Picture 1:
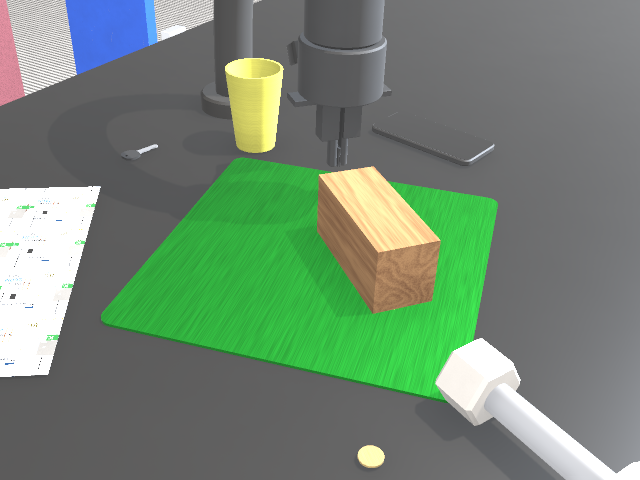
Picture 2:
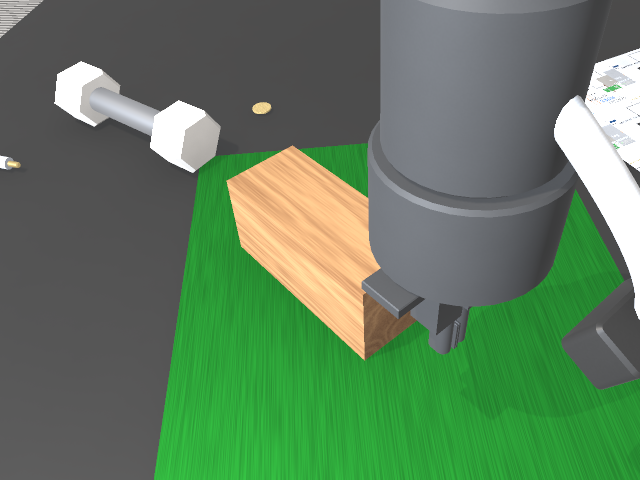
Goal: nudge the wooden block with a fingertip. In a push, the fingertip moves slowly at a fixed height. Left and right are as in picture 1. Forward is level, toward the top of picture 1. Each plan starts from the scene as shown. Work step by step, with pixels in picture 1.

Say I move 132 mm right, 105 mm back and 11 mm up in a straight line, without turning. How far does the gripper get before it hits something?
Path of the gripper's tip: (336, 164) to (481, 210)
Height above the table: 48 mm to 59 mm
After 46 mm, a finger hits the wooden block at (370, 177).
Answer: About 46 mm

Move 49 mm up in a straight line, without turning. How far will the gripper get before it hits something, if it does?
Path of the gripper's tip: (336, 164) to (338, 121)
Height above the table: 48 mm to 97 mm
Nothing is in the way.
Answer: All the way

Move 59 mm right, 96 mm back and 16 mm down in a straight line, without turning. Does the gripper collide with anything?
Path of the gripper's tip: (336, 164) to (399, 228)
Height above the table: 48 mm to 32 mm
After 40 mm, a finger hits the wooden block at (354, 169).
Answer: Yes.

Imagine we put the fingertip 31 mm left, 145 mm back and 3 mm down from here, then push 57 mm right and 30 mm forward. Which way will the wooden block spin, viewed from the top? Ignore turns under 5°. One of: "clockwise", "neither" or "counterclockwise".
Center of mass: (373, 235)
Path: (304, 242) to (366, 226)
The line of the push goes through the center of mass.
That leaves almost no lever to turn it.
Answer: neither

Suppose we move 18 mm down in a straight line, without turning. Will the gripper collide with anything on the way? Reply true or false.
Path of the gripper's tip: (336, 164) to (335, 179)
Height above the table: 48 mm to 30 mm
Nothing is in the way.
Answer: false

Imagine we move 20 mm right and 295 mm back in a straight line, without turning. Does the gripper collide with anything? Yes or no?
Path of the gripper's tip: (336, 164) to (371, 356)
Height above the table: 48 mm to 48 mm
After 42 mm, a finger hits the wooden block at (341, 186).
Answer: Yes
